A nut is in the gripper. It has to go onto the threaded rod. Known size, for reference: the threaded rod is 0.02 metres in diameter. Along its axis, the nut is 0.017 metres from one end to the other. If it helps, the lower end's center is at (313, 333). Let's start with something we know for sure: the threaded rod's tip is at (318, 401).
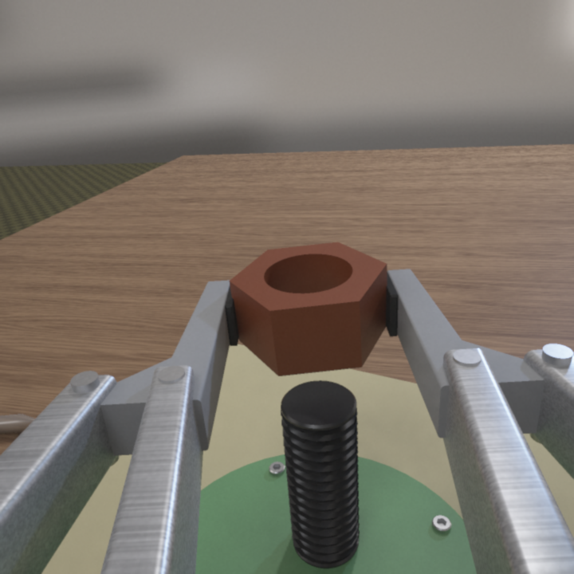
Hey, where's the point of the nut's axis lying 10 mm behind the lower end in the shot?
(310, 298)

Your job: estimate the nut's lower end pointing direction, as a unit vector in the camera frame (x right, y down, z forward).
[0.10, 0.89, 0.45]

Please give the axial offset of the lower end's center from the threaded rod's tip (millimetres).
16.7

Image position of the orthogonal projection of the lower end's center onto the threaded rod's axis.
(315, 344)

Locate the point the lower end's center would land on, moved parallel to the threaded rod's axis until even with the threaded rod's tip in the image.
(316, 389)

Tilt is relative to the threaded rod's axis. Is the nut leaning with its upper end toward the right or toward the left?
Its upper end is leaning toward the left.

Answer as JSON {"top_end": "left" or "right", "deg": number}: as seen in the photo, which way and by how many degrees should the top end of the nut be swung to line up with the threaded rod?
{"top_end": "right", "deg": 2}

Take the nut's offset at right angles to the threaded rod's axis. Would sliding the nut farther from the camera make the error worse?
Yes

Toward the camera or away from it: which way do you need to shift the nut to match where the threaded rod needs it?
Toward

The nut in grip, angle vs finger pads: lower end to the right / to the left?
right

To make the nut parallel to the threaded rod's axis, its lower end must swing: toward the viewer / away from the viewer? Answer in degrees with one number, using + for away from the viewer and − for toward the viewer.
-3

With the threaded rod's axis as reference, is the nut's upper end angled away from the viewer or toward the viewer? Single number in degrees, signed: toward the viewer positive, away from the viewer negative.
3
